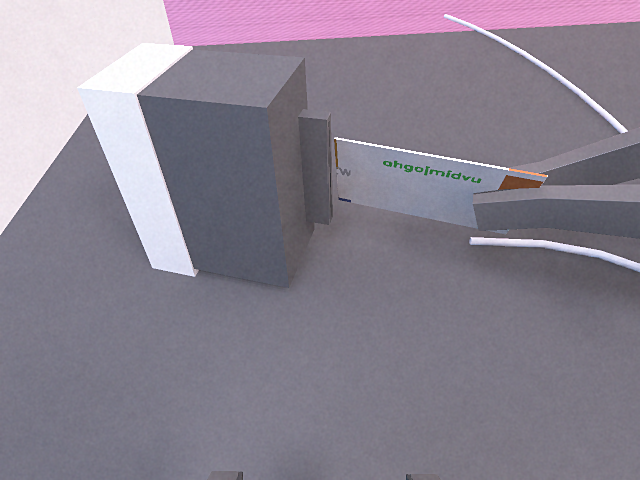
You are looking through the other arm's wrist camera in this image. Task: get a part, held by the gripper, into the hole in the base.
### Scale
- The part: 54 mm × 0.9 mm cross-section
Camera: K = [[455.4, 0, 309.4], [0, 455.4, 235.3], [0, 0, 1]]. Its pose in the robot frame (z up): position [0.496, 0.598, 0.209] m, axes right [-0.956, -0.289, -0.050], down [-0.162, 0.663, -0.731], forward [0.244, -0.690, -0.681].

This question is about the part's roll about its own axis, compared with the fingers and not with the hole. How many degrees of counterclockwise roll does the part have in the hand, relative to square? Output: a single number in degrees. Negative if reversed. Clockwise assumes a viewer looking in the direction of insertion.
22
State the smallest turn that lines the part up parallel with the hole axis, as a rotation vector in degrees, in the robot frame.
[0, 4, 0]
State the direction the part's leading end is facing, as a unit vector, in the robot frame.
[1.00, 0.00, 0.07]
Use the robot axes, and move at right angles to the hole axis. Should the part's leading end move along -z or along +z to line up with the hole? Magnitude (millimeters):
+z, 1 mm
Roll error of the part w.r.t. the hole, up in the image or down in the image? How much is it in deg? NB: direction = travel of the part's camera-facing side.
Down, 22°
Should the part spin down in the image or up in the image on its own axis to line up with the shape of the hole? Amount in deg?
Up, 22°
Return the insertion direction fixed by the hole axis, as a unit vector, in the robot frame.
[1.00, 0.00, 0.00]
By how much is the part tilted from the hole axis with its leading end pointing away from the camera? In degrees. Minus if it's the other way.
-2
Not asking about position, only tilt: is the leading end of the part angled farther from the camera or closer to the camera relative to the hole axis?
Closer
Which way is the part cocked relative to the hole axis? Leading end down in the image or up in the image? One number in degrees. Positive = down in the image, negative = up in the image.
-3
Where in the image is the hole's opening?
[330, 173]
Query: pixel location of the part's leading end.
[336, 172]
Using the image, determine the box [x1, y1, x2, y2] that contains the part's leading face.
[333, 139, 338, 198]
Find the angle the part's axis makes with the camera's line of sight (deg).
80°
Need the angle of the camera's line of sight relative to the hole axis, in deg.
77°
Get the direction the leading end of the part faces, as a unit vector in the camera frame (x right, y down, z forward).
[-0.96, -0.22, 0.19]
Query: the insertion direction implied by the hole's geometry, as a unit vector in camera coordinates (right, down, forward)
[-0.96, -0.16, 0.24]
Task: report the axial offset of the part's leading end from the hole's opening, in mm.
2 mm
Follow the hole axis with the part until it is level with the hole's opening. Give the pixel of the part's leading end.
[331, 171]
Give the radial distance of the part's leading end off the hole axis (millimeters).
2 mm
